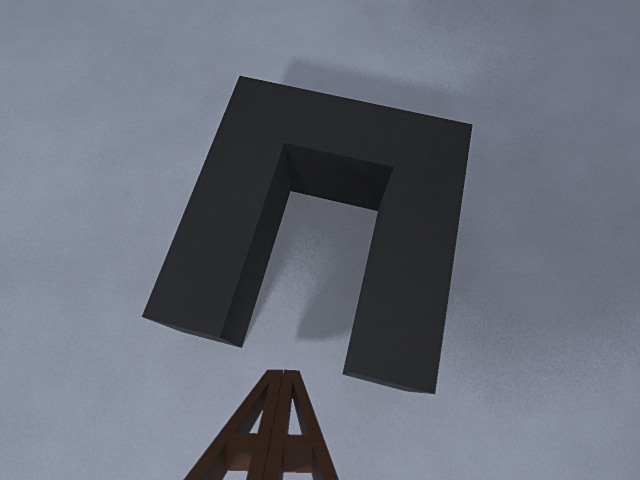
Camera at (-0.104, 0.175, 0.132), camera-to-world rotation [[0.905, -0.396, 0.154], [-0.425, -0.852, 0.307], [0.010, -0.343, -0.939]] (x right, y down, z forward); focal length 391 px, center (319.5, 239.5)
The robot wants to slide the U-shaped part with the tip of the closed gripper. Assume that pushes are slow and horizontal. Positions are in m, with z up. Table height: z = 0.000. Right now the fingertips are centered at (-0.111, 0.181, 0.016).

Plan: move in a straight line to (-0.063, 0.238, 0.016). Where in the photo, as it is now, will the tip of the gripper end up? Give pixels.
(346, 153)

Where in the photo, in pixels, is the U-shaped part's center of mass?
(325, 217)

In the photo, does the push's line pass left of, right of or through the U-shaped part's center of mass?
Through it

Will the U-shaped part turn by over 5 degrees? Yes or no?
No
